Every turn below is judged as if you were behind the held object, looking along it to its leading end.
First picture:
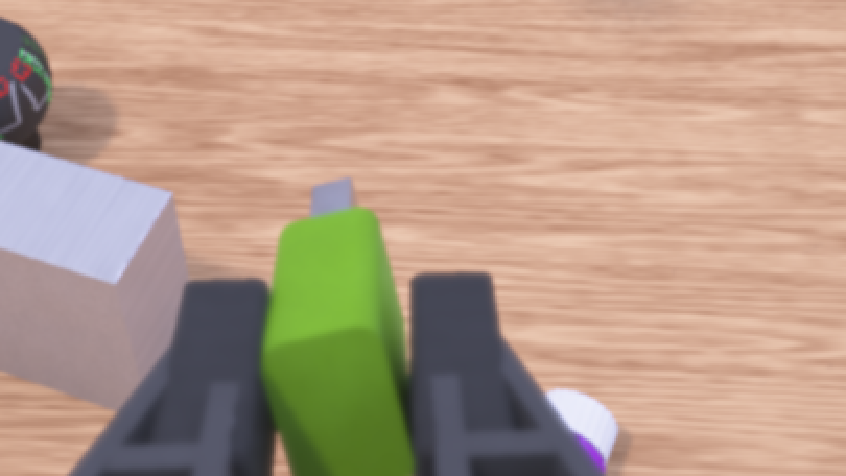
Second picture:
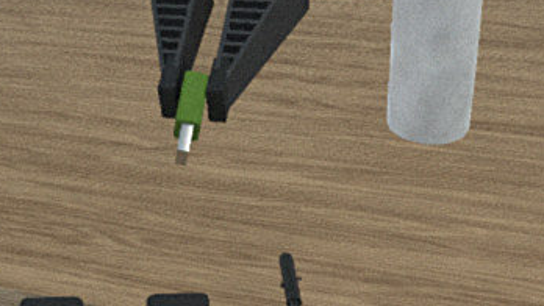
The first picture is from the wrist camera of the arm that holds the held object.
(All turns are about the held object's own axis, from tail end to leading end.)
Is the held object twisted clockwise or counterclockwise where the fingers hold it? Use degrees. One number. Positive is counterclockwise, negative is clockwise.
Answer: 12.5

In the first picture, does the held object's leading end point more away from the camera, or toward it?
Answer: away
